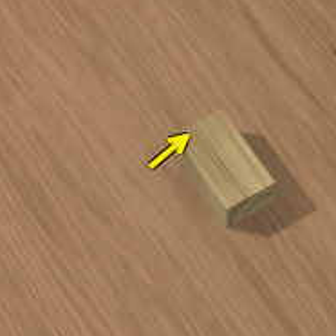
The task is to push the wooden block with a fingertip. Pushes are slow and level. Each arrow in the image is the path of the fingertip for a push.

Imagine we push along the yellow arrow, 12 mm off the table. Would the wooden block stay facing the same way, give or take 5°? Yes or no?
No
